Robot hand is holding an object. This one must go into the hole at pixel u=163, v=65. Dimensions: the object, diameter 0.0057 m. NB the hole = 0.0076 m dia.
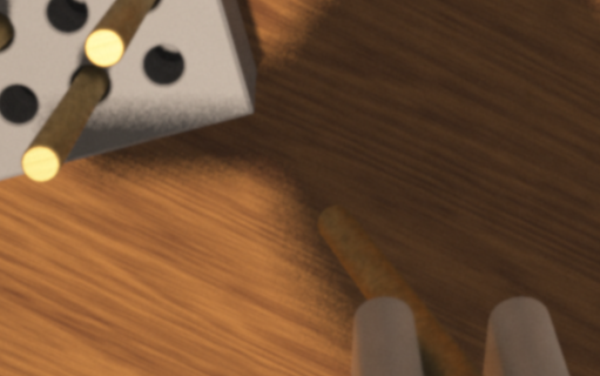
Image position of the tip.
(334, 222)

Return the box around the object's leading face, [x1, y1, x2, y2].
[317, 204, 351, 239]

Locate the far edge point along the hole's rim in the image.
(161, 85)

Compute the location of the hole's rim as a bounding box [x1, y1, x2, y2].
[142, 45, 184, 85]

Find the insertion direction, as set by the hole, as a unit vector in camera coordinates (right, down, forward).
[0.00, -0.21, 0.98]

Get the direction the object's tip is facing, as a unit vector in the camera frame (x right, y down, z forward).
[-0.22, -0.19, 0.96]

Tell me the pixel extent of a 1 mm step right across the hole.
5.5

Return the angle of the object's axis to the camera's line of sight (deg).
27°

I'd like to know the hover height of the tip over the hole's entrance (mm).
31.7 mm

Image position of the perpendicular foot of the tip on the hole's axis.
(143, 115)

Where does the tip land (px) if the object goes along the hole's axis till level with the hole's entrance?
(325, 156)

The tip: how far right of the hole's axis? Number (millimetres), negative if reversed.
31.3

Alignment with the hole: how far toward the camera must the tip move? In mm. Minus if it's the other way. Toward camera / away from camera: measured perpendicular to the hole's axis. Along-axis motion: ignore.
14.5

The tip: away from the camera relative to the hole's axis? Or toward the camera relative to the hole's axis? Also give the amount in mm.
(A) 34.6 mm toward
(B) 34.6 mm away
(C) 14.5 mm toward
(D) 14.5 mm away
D

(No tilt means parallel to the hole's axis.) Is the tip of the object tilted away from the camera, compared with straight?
Yes

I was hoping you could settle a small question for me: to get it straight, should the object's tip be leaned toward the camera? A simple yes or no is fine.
Yes
